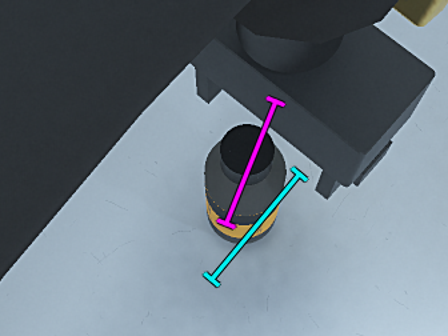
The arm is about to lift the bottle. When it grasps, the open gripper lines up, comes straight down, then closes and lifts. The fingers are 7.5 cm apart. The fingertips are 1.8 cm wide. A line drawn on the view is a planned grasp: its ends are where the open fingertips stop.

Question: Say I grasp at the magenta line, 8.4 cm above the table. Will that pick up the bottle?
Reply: Yes.
